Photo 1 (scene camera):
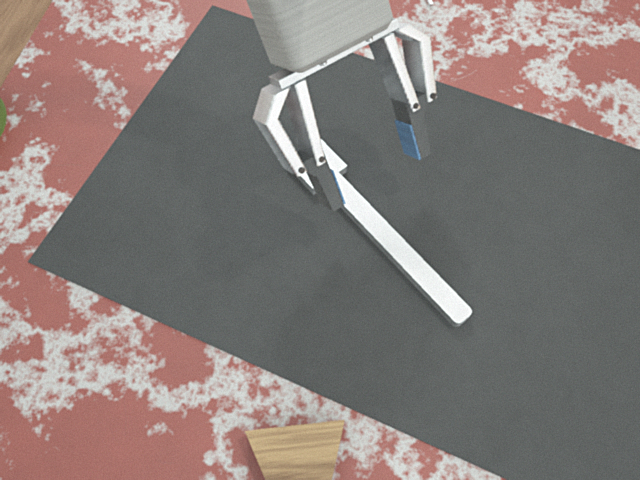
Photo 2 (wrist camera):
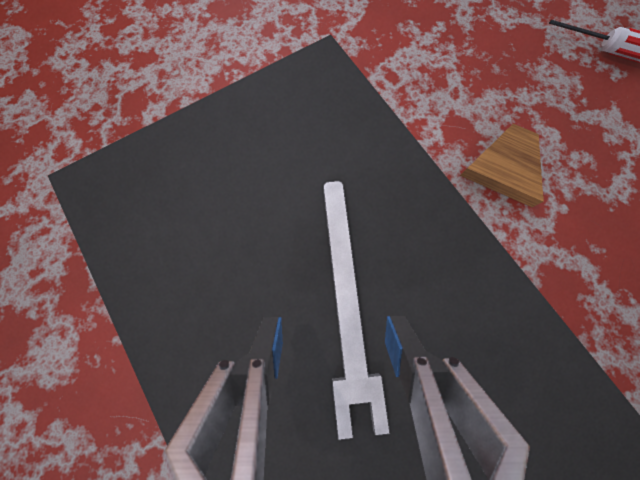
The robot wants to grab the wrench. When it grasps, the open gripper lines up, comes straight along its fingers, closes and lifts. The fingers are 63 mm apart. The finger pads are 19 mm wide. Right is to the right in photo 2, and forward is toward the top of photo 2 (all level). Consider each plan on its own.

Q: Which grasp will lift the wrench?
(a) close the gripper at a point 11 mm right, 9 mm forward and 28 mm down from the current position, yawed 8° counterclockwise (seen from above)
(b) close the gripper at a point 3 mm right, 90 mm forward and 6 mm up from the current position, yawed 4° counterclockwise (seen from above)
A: (a)
